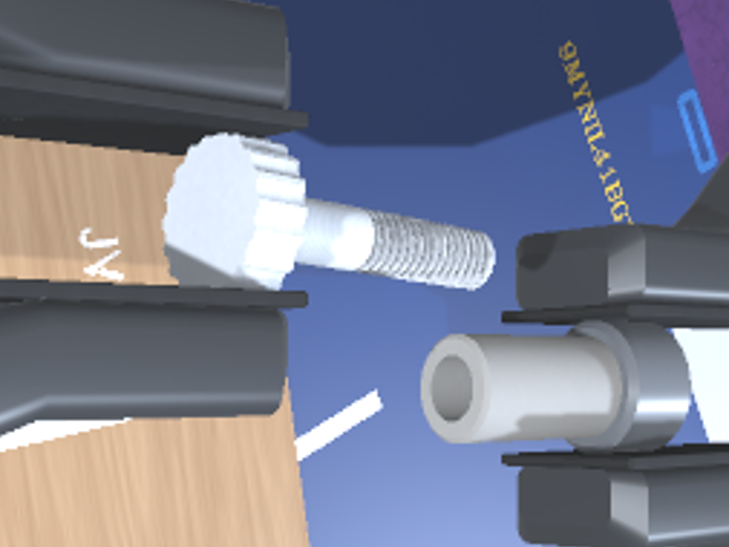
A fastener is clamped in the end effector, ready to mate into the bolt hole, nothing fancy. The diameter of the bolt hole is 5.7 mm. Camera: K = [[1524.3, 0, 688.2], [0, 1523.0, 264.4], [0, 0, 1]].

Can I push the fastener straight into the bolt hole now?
Not yet. Tilt the fastener's rear end 4 deg toward the bottom of the picture and 2 deg to the far side, pivoting on its tip. Move the fastener 10.7 mm toward the bottom of the picture and 4.5 mm to the far side. Then push it straight in.
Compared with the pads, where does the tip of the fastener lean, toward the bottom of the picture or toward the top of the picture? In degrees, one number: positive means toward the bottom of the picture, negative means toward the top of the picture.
+4
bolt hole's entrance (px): (451, 388)
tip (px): (475, 260)
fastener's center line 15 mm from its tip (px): (325, 234)
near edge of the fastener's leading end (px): (495, 260)
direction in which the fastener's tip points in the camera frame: [0.64, 0.13, 0.76]
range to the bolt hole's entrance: 13.1 cm
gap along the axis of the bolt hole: 1.6 mm
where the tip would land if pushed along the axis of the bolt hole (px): (490, 261)
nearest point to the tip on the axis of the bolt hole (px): (436, 388)
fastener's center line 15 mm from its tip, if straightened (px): (319, 249)
